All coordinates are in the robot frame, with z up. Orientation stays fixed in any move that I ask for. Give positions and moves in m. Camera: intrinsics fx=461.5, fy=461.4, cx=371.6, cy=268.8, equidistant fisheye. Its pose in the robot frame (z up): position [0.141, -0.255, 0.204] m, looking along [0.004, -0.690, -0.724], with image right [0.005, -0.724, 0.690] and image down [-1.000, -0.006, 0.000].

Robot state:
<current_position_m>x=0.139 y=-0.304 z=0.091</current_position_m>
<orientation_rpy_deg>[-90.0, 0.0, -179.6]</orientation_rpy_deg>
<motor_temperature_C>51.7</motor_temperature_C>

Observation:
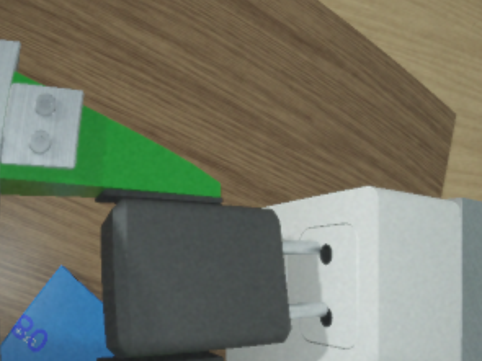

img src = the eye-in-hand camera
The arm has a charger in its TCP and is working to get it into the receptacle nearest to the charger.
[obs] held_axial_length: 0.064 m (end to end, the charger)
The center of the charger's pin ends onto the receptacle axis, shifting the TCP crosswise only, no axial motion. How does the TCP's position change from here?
x=-0.002 y=0.000 z=0.002
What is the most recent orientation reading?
[-90.0, 0.0, -179.6]
